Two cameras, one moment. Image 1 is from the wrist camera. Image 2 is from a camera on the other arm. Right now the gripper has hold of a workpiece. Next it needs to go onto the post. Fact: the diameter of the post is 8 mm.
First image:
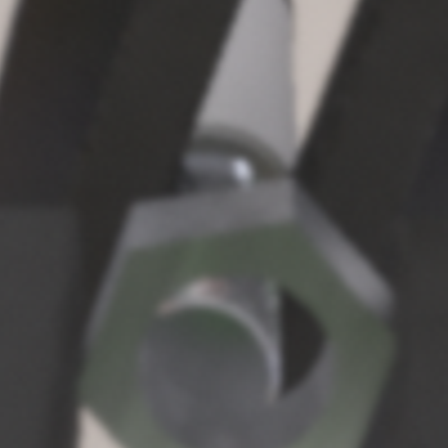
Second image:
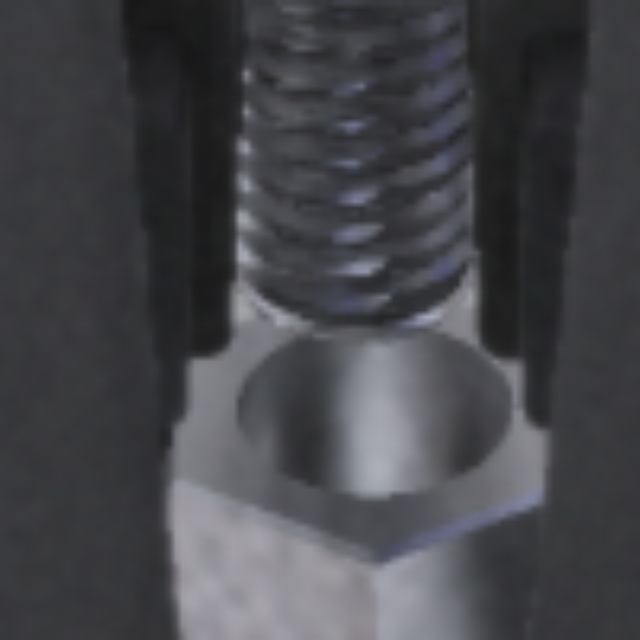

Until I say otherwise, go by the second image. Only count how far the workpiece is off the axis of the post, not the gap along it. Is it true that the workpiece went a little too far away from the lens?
No

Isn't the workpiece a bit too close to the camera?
Yes

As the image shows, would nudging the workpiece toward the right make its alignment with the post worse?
Yes

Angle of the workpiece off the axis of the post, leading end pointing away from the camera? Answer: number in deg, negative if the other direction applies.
-2

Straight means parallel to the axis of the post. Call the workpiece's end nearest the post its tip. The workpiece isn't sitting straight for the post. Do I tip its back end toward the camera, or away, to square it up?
Toward
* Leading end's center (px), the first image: (236, 319)
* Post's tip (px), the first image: (196, 377)
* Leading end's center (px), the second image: (375, 406)
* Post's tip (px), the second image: (355, 280)
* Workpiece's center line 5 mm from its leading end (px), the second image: (376, 537)
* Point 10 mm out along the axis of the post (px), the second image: (354, 545)
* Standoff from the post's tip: 2.0 mm
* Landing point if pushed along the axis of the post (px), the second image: (375, 349)
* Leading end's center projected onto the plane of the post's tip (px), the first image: (237, 307)
